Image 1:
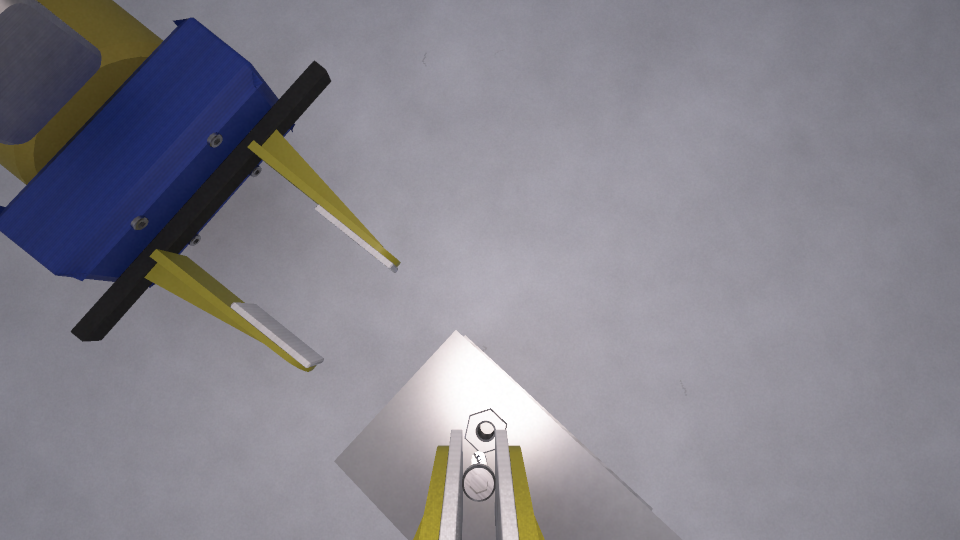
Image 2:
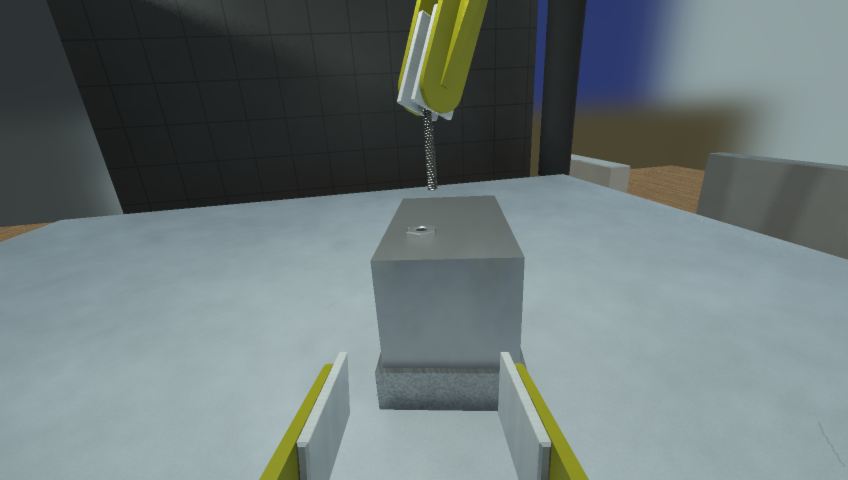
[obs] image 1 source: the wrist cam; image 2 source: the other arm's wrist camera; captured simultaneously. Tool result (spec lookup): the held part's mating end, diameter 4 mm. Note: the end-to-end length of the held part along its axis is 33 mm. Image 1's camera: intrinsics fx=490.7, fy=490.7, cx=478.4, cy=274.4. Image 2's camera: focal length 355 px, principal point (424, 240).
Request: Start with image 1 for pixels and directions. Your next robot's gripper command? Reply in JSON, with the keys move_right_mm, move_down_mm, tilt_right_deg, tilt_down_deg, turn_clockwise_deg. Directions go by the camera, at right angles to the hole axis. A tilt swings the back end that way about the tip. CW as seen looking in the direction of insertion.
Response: {"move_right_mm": 1.4, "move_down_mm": -5.7, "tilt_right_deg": -2, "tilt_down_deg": 0, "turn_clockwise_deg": 0}
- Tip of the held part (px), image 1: (478, 459)
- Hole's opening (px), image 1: (485, 431)
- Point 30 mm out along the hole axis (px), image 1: (482, 441)
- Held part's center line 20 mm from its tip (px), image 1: (478, 472)
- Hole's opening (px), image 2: (421, 228)
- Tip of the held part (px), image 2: (432, 189)
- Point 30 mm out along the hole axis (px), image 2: (416, 150)
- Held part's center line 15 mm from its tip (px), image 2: (430, 149)
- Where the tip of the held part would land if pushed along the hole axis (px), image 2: (434, 225)
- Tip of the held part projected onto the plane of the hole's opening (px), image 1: (480, 452)
